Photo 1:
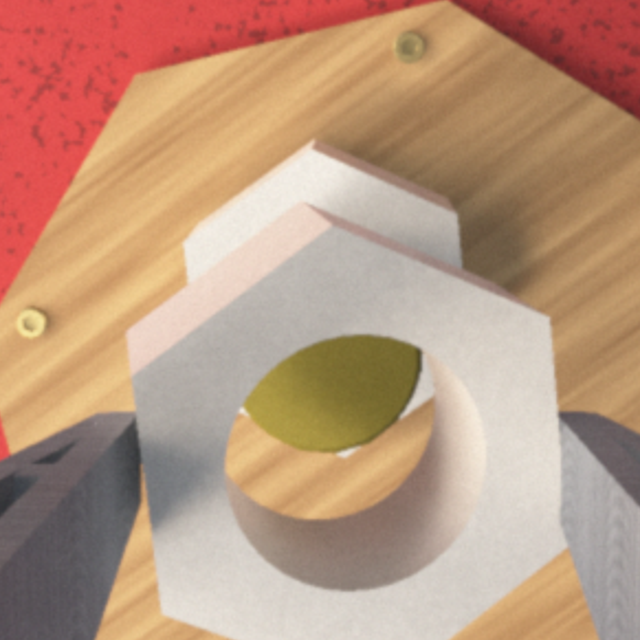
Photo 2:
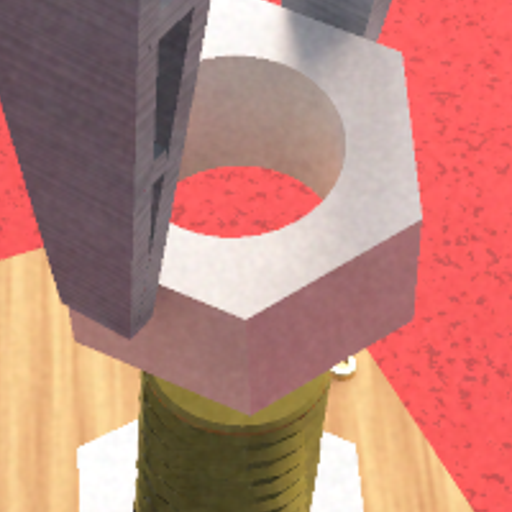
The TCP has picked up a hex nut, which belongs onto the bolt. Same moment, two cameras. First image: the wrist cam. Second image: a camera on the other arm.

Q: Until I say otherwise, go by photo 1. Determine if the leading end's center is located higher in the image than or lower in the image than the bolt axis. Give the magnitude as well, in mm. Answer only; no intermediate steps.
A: Lower, 1 mm
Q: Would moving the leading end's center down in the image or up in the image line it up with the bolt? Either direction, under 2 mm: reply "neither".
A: neither
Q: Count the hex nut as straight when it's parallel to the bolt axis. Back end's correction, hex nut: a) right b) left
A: b
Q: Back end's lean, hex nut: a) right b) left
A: a
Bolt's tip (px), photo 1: (324, 358)
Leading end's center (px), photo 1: (323, 408)
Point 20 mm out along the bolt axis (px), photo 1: (321, 401)
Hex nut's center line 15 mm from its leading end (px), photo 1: (347, 447)
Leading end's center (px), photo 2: (238, 250)
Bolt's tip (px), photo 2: (237, 355)
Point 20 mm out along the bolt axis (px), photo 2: (248, 244)
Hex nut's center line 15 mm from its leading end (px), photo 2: (234, 174)
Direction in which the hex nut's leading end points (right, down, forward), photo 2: [0.00, 0.48, 0.88]
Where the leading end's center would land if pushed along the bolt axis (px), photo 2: (229, 351)
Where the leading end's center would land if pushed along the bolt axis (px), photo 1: (325, 368)
